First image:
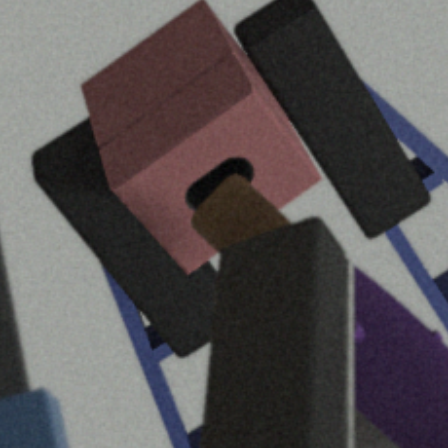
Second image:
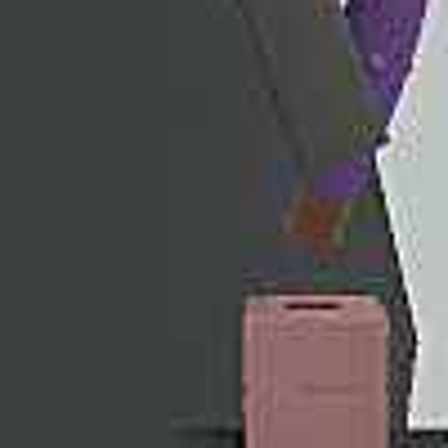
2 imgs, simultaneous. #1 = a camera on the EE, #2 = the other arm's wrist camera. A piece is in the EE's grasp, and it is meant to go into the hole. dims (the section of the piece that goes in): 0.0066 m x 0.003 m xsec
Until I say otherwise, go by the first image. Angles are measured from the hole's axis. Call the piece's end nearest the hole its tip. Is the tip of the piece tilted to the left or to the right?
The tip is tilted to the left.
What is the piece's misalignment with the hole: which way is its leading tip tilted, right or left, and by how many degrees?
Left, 20 degrees
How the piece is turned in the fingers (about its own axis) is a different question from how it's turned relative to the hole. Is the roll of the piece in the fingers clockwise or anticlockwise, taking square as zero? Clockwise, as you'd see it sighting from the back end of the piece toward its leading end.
Anticlockwise
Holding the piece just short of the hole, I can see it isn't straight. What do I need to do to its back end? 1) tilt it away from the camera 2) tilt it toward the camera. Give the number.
2
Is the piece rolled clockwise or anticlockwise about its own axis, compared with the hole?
Anticlockwise
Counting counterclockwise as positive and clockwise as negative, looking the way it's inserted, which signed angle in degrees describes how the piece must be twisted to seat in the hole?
-3°
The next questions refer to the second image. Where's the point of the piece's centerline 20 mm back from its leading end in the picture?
(357, 97)
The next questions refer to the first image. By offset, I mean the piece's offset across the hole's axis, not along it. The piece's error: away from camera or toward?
Toward the camera.
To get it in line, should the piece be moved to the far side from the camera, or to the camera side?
To the far side from the camera, 3.1 mm.
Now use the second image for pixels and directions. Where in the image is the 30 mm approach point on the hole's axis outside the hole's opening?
(313, 46)
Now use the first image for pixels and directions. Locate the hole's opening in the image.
(219, 185)
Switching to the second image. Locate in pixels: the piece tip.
(310, 237)
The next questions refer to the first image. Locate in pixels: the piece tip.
(216, 200)
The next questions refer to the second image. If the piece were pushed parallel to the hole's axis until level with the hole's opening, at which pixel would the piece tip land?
(310, 300)
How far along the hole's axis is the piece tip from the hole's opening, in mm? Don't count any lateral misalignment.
7.7 mm
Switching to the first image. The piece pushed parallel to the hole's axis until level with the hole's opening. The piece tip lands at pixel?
(200, 163)
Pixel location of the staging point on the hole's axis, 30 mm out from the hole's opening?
(295, 358)
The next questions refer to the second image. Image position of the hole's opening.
(313, 305)
